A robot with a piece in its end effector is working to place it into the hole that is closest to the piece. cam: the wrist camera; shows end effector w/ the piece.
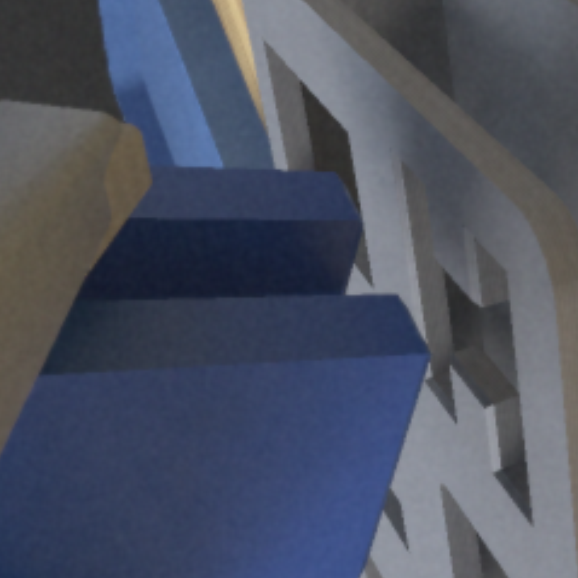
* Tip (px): (354, 372)
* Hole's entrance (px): (459, 333)
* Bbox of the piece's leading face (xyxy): [294, 201, 429, 547]
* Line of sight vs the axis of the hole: 75.0 degrees
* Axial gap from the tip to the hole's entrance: 10.6 mm
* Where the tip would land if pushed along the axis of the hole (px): (463, 338)
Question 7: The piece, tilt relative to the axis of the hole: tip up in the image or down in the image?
Down
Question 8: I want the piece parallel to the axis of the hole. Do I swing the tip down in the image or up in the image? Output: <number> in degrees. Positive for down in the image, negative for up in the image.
-14.2
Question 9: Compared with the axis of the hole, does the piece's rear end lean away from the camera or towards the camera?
Towards
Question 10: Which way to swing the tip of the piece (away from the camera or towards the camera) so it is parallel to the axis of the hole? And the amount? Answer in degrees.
Towards, 9.7 degrees
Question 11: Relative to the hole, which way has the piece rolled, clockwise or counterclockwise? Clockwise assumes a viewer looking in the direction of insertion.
Clockwise
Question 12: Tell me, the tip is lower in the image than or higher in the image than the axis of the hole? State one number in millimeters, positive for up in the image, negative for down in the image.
-0.6
